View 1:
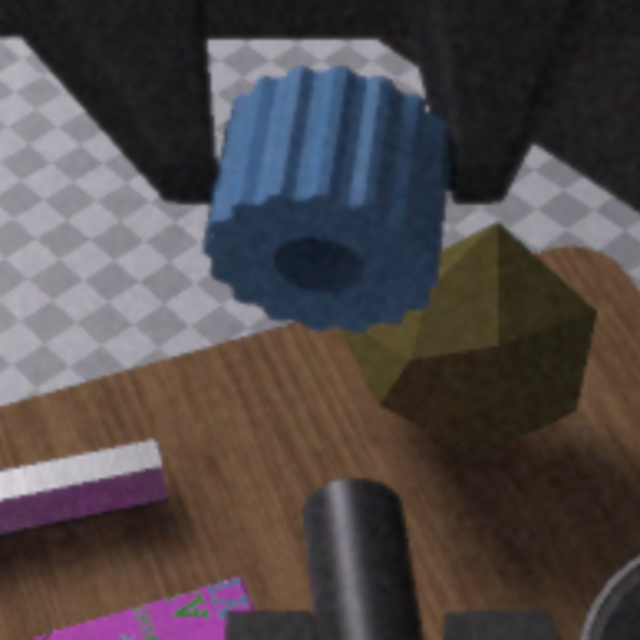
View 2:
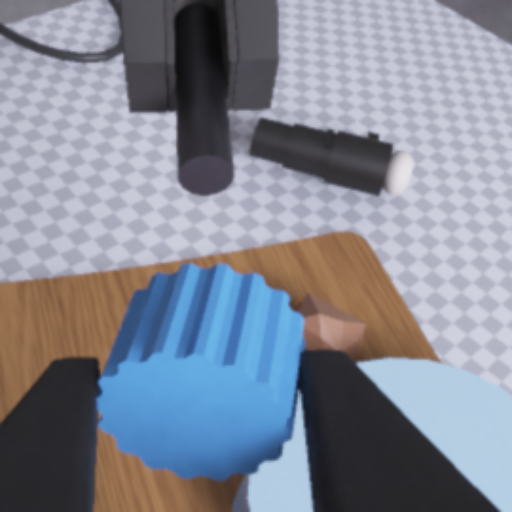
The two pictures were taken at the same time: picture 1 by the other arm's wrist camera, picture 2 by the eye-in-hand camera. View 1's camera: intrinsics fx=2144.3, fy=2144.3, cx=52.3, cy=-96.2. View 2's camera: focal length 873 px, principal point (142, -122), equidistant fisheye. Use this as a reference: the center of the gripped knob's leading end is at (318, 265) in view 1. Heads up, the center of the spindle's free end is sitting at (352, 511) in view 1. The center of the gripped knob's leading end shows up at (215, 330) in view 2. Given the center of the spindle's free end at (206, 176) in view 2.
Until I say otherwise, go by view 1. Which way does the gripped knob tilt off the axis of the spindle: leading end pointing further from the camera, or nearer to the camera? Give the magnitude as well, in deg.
8° further

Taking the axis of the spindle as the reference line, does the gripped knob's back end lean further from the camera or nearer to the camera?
nearer

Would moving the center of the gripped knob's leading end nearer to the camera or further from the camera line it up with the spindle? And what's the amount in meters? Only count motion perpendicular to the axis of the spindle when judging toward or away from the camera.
0.000 m

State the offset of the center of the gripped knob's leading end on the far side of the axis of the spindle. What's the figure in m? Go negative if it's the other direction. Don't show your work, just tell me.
0.000

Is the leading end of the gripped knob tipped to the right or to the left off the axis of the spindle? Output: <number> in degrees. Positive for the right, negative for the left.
-14
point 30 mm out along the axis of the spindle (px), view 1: (312, 223)
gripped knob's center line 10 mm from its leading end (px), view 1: (333, 170)
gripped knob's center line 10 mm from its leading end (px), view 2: (198, 396)
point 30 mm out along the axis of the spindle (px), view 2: (217, 369)
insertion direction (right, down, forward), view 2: [0.02, -0.42, 0.91]
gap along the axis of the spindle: 0.025 m
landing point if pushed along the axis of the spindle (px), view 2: (206, 175)
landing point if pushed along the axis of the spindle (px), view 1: (352, 510)
